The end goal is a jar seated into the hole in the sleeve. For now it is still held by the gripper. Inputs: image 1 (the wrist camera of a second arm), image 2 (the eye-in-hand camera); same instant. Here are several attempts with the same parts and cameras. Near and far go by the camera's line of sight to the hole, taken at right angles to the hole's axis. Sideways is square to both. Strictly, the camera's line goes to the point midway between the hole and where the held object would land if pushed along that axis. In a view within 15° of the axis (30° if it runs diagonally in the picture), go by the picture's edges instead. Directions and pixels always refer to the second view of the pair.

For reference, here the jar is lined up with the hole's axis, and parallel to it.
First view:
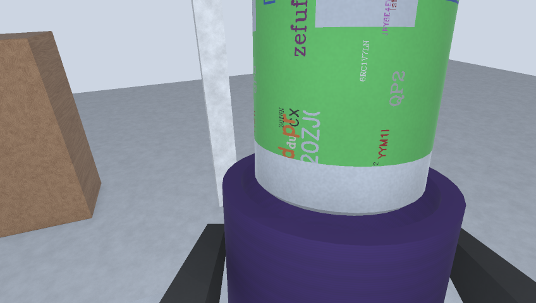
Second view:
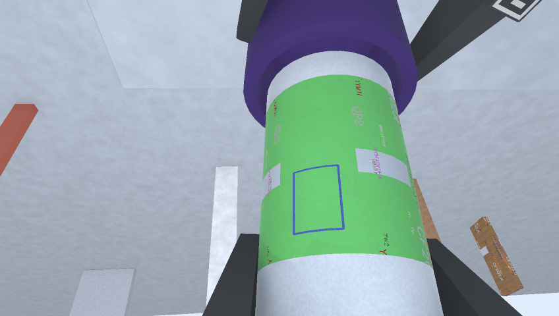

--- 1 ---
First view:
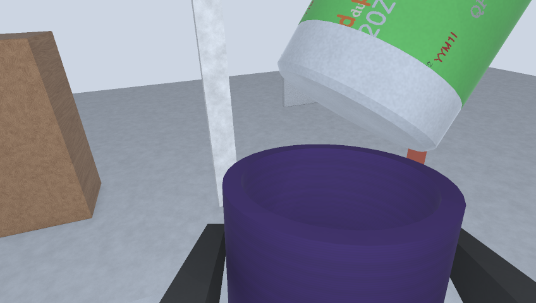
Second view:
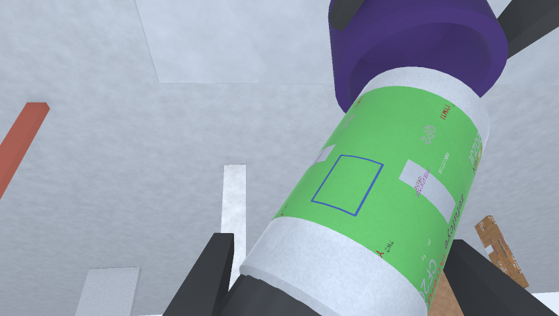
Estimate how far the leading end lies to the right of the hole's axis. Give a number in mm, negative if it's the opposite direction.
-3
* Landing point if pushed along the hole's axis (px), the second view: (408, 81)
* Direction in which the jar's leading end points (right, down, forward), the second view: [0.53, -0.70, 0.48]

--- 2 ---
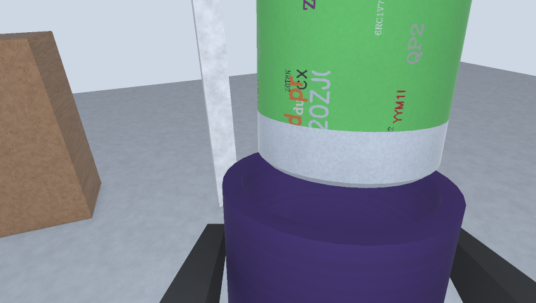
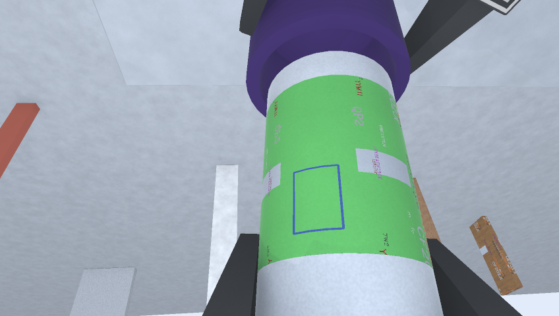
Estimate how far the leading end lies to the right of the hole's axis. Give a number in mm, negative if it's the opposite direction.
1
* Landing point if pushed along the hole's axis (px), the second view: (327, 81)
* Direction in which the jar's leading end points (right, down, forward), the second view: [0.02, -0.85, 0.53]
